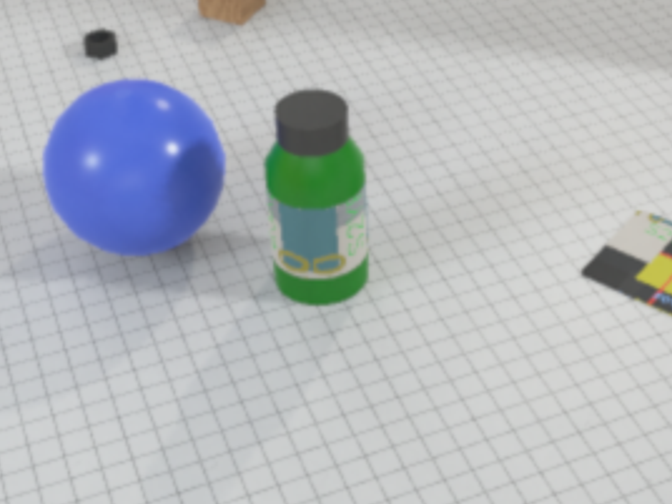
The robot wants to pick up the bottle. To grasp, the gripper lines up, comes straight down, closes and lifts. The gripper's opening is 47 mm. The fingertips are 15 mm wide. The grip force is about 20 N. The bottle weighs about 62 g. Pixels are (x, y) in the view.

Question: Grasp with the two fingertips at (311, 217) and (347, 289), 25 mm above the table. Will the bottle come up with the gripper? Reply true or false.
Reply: false
